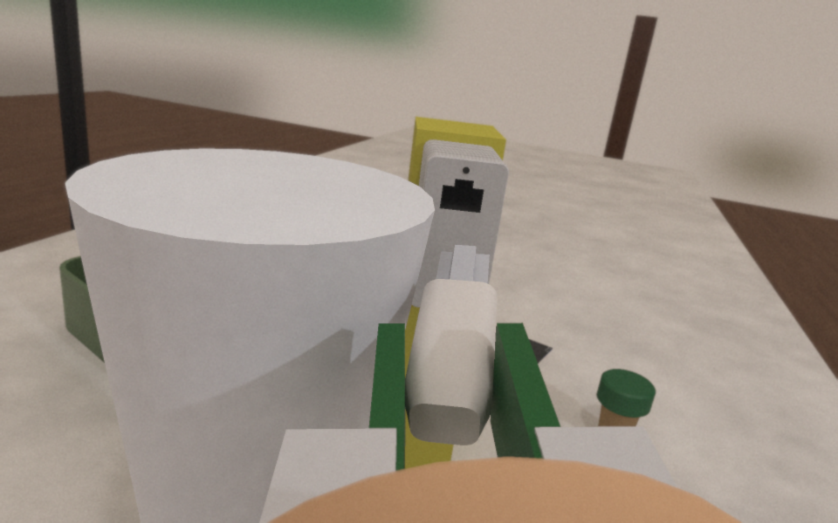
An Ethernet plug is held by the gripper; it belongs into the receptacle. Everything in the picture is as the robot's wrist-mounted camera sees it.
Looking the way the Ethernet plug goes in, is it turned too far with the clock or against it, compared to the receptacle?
Against it
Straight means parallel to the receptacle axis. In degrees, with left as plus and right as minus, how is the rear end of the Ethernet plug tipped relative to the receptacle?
+13°
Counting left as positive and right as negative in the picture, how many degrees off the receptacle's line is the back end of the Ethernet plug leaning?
13°
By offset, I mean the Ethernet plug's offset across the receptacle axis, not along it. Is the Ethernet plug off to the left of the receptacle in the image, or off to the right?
It's off to the left.
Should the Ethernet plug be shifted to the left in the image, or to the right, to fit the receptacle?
It should be shifted to the right.
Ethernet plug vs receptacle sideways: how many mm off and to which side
4.2 mm, left
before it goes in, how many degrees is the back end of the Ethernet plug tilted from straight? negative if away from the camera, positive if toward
-11°
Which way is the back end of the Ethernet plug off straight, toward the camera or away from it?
Away from the camera, by 11°.
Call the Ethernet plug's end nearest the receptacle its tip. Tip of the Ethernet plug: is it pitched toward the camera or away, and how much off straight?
Toward, 11°
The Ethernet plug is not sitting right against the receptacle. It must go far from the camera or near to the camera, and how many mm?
Near to the camera, by 6.2 mm.
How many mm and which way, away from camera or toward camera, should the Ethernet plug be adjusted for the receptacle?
6.2 mm toward the camera.
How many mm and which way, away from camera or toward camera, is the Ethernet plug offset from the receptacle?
6.2 mm away from the camera.
